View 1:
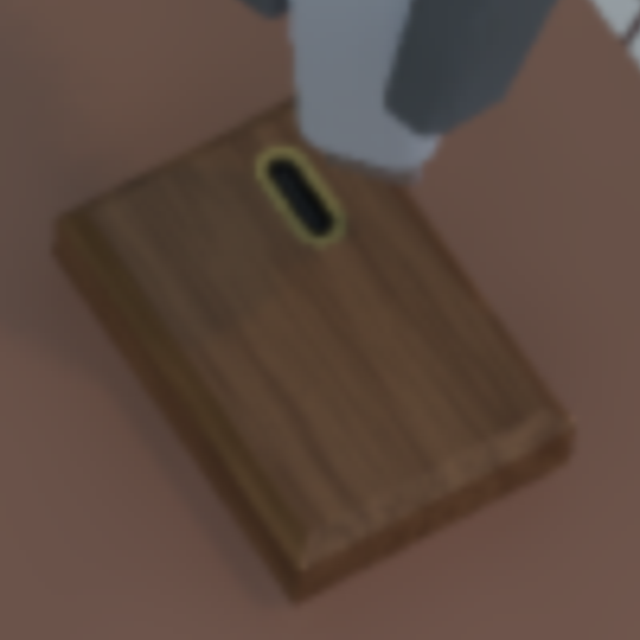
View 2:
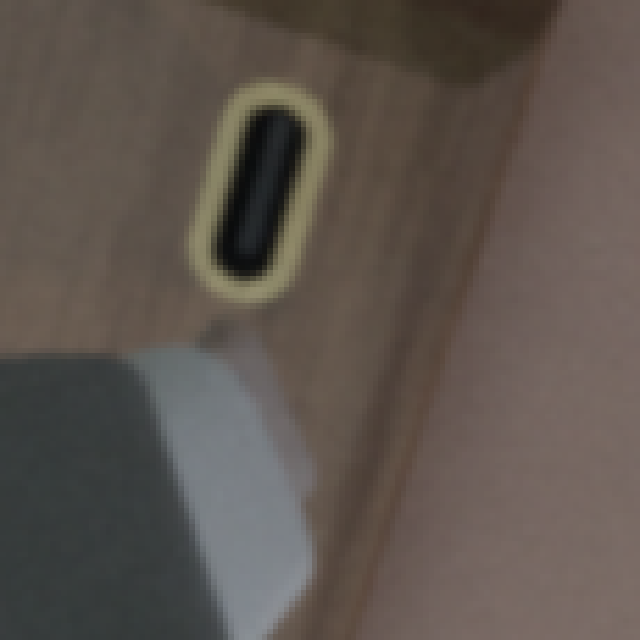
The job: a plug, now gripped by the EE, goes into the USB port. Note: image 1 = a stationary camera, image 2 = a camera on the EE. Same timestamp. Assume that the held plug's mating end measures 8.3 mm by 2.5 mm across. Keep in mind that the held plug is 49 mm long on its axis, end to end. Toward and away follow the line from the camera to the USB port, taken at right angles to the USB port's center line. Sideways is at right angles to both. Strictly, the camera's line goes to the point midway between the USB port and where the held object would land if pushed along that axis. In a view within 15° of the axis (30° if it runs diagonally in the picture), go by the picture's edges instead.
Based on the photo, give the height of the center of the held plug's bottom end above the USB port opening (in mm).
8.5
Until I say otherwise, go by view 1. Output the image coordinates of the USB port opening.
(300, 196)
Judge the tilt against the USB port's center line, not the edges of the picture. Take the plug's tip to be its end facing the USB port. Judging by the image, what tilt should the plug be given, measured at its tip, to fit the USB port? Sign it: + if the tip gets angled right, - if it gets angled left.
-6°
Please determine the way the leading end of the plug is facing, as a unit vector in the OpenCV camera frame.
[0.10, 0.41, 0.90]
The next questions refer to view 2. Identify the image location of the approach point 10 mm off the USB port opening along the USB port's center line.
(192, 303)
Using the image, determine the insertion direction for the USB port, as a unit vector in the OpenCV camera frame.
[0.32, -0.54, 0.78]
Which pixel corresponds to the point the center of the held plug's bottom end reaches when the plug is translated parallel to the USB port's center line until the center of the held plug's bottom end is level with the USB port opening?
(314, 311)
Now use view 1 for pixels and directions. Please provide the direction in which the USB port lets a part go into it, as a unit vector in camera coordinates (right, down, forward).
[-0.01, 0.44, 0.90]
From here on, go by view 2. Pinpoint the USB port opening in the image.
(259, 194)
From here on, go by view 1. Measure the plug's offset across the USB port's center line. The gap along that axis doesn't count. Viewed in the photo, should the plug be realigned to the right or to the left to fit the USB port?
Left
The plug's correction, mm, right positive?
-5.6 mm
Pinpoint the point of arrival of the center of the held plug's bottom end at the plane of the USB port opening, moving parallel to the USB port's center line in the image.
(365, 217)
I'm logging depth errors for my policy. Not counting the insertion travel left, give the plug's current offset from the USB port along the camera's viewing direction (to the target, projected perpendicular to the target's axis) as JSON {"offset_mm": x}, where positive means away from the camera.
{"offset_mm": -1.1}
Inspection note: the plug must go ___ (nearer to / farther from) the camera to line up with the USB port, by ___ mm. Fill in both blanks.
Farther from, 1.1 mm
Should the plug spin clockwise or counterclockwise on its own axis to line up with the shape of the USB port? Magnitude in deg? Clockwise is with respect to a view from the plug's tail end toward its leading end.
39° clockwise
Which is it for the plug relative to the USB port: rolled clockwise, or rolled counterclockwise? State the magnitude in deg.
39° counterclockwise
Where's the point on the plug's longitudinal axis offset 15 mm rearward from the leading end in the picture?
(368, 73)
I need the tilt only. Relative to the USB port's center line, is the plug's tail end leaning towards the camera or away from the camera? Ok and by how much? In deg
2° towards
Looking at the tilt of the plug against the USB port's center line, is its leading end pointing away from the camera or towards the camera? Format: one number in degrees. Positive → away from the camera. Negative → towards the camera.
2
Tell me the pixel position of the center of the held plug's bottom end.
(373, 165)
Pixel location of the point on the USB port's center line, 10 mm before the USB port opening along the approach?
(310, 134)
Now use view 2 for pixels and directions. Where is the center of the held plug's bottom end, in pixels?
(261, 406)
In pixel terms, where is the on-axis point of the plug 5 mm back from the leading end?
(216, 458)
